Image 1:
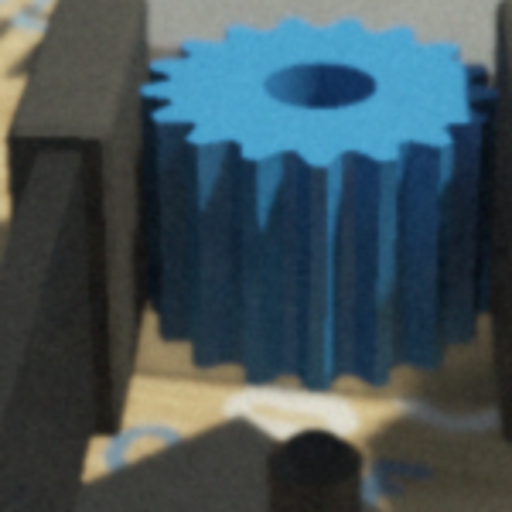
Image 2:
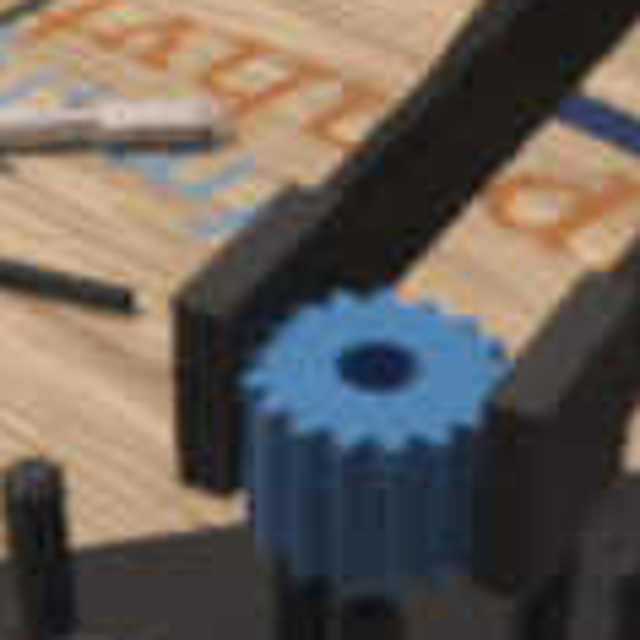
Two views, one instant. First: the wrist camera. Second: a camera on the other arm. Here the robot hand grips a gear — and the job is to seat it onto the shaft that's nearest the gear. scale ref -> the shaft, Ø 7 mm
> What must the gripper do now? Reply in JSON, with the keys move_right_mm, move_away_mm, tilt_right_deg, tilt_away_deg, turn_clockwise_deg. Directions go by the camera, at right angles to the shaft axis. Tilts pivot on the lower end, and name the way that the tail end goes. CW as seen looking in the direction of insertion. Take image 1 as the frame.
{"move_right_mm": -0.2, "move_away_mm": 0.1, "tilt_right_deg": 0, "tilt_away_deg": 0, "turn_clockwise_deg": 0}
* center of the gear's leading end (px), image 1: (318, 301)
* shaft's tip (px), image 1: (315, 443)
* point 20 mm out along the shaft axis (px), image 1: (316, 195)
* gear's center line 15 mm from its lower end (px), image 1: (319, 104)
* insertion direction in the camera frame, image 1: [-0.02, 0.90, 0.43]
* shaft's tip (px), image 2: (370, 608)
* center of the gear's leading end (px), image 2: (373, 511)
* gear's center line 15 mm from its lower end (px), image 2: (377, 379)
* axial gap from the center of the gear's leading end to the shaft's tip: 11.8 mm
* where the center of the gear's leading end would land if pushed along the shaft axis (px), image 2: (369, 607)
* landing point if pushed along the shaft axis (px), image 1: (317, 443)
